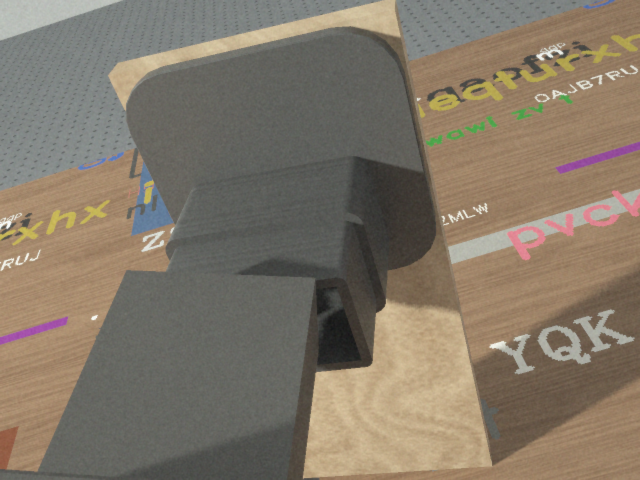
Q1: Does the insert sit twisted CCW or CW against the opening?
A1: It sits twisted 14° CW.
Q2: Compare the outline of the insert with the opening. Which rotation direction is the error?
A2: Clockwise
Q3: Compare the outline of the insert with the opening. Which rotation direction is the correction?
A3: Counterclockwise
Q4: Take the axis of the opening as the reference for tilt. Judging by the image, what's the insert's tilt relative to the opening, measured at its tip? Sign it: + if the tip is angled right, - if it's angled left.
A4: -2°
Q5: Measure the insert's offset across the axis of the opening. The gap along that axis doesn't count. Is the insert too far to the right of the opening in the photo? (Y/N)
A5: N
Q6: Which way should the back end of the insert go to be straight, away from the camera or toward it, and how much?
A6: Toward the camera, 2 degrees.
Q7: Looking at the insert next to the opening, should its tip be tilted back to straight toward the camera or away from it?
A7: Its tip should be tilted back away from the camera.
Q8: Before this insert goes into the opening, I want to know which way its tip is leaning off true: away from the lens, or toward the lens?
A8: Toward the lens
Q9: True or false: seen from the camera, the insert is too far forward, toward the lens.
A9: True
